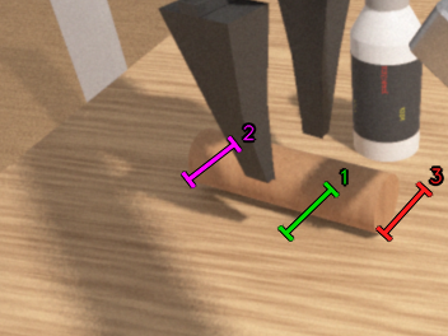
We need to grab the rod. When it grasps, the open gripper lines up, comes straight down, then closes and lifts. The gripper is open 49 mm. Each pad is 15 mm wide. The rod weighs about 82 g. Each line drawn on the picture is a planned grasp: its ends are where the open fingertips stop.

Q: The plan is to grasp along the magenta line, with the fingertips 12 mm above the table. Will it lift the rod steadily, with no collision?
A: Yes
